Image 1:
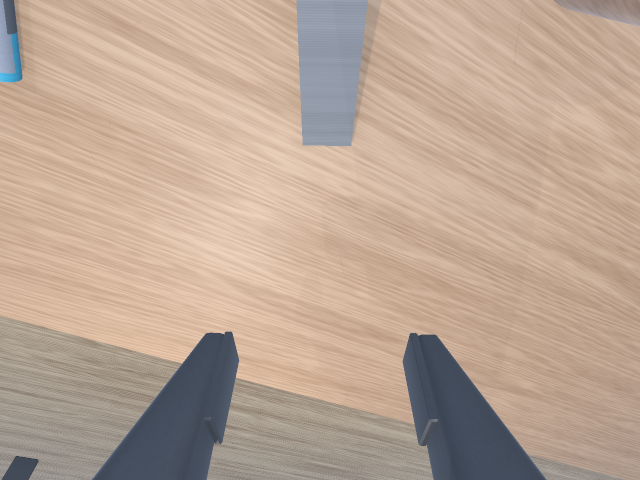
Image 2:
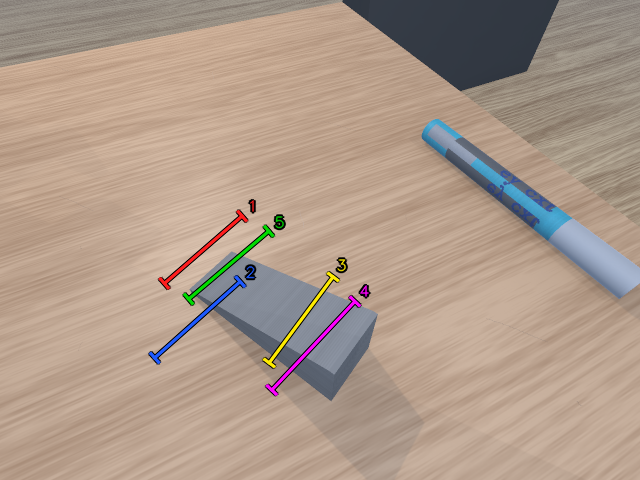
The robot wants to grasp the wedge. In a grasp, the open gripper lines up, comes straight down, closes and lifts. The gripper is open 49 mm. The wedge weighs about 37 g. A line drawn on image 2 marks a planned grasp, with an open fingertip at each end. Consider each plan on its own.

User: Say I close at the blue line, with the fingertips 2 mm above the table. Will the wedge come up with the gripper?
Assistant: No

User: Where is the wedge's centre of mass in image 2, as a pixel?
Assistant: (293, 322)

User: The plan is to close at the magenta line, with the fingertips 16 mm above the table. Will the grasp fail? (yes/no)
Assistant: no

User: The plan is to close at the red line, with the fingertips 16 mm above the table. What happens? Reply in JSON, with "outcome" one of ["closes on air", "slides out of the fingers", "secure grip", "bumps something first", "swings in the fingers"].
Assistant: {"outcome": "closes on air"}

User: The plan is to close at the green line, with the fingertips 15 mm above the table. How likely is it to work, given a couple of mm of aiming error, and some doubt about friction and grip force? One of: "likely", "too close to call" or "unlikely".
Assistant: unlikely
